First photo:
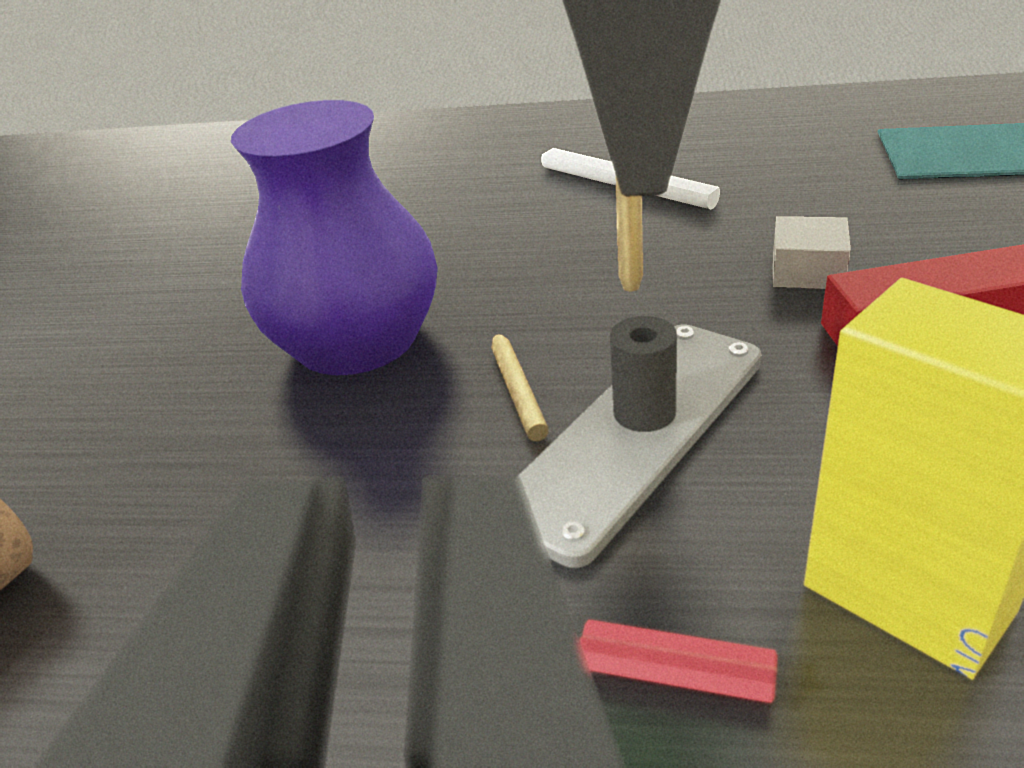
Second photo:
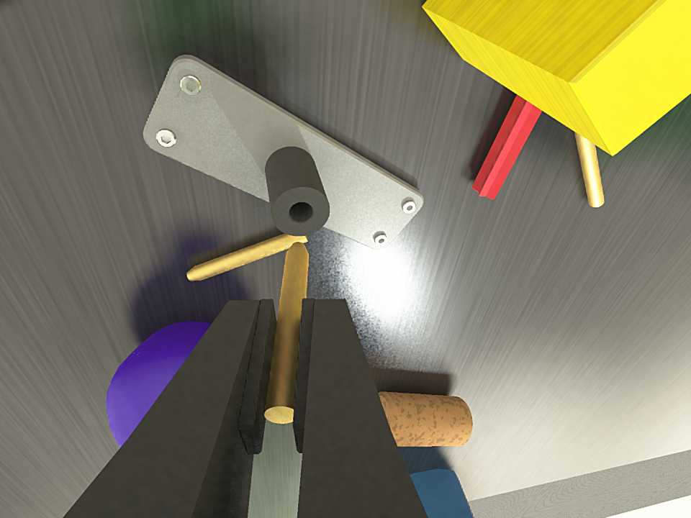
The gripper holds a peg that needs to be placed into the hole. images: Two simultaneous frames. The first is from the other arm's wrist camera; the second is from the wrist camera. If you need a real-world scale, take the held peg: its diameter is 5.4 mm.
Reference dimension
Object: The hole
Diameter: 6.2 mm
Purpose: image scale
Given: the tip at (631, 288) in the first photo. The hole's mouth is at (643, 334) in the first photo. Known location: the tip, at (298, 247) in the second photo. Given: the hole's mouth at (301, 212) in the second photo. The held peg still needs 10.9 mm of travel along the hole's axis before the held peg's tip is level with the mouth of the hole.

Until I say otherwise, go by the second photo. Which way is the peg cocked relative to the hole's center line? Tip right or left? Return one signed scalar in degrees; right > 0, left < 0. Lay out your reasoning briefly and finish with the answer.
Tip at (298, 247)
30 mm back along its center line: (288, 348)
If it were straight, that would be at (319, 346)
The difference has a component of 31.1 px left
At about 5.43 px/mm, that's 31.1 / 5.43 = 5.7 mm
Its rear end leans asin(5.7 / 30) = 11° that way, so its tip points right
So: 11
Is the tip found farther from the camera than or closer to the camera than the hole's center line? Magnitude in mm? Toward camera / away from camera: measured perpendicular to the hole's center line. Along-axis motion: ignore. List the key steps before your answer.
The second photo: tip at (298, 247), hole at (301, 212)
The first photo: tip at (631, 288), hole at (643, 334)
Let g be the gap along the axis, d the offset away from the second photo's camera, and s the offset to the right in the second photo
s ≈ -2.6 mm
In the second photo it looks 7.8 mm out along the axis: 0.57 g + 0.82 d + 0.02 s = 7.8
In the first photo it looks 10.2 mm out along the axis: 0.83 g - 0.1 d - 0.55 s = 10.2
Solving: g = 10.8 mm, d = 2.1 mm
So: 2.1 mm farther
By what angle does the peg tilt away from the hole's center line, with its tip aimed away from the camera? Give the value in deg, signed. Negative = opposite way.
2
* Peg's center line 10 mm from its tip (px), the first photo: (630, 245)
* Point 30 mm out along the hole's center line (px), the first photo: (641, 215)
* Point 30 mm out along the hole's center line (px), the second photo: (321, 294)
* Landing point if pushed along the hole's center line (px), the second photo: (292, 221)
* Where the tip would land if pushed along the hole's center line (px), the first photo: (632, 329)
